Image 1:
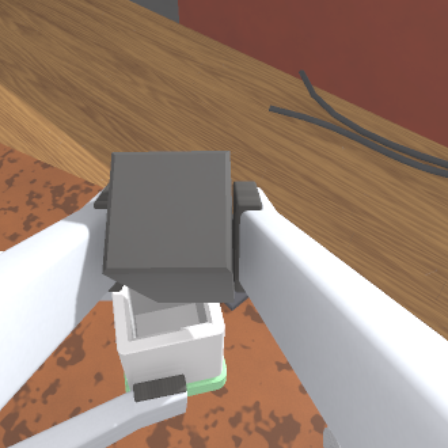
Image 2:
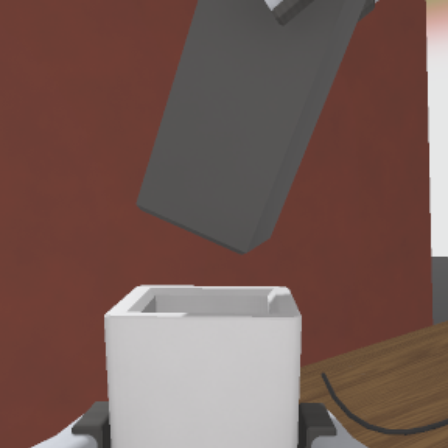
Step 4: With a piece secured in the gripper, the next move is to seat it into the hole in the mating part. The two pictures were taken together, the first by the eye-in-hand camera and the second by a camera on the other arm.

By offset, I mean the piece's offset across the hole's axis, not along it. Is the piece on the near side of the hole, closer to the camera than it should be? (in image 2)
No

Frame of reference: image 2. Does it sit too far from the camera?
Yes.

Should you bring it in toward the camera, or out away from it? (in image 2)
In toward the camera

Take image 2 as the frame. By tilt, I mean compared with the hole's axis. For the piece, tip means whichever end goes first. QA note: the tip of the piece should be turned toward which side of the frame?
Right

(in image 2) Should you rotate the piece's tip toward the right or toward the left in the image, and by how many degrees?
Toward the right, 20.0°

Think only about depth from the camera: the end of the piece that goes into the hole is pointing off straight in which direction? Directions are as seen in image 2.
Away from the camera
